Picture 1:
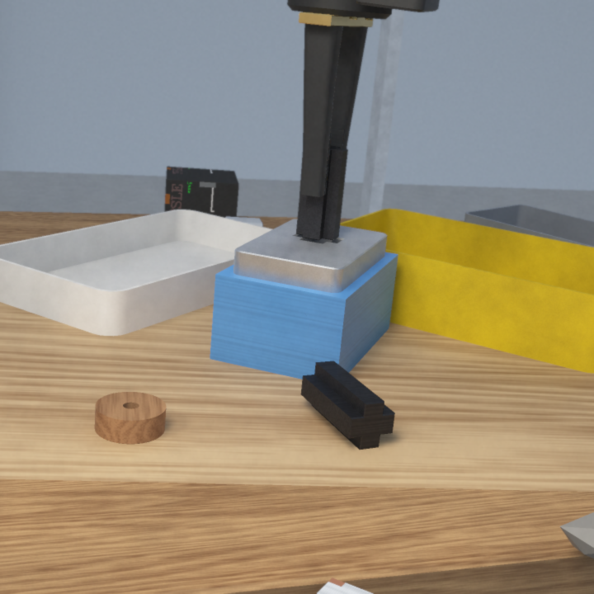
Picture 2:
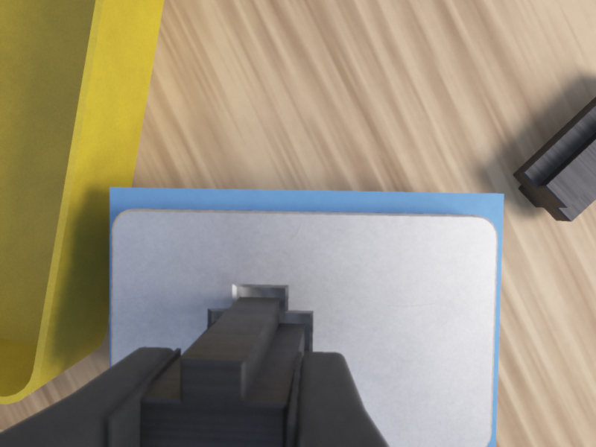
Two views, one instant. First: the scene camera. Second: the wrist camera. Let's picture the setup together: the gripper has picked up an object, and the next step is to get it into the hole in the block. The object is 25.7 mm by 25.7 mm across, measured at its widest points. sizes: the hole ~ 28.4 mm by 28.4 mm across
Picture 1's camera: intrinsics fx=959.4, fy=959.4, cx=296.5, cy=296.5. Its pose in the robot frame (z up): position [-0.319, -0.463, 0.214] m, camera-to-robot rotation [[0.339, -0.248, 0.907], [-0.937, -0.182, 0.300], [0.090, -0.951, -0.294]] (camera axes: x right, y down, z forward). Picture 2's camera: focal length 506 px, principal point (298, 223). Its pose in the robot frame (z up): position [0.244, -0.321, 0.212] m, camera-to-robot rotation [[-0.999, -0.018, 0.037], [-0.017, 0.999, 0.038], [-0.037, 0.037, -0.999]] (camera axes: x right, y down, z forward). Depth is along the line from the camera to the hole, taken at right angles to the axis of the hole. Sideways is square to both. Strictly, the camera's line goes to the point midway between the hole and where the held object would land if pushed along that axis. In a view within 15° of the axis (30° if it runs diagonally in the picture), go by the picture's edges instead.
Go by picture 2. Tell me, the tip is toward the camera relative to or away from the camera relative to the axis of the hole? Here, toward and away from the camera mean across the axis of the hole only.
Away
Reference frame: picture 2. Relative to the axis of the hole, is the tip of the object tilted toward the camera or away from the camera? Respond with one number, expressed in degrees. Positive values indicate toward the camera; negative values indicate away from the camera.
1
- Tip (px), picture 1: (317, 236)
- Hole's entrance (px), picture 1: (318, 237)
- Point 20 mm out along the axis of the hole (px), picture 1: (321, 207)
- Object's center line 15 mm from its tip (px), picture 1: (319, 213)
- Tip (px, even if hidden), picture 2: (259, 341)
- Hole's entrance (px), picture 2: (259, 337)
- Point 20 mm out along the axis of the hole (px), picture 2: (250, 358)
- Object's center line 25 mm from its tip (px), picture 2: (244, 370)
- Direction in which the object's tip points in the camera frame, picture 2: [0.07, -0.05, 1.00]
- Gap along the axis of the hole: 0.6 mm
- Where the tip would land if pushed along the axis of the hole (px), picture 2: (259, 340)
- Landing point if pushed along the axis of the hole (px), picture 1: (317, 236)
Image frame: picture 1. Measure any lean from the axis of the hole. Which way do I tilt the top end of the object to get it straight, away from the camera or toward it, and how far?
Toward the camera, 2 degrees
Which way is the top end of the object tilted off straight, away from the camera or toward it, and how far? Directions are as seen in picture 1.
Away from the camera, 2 degrees
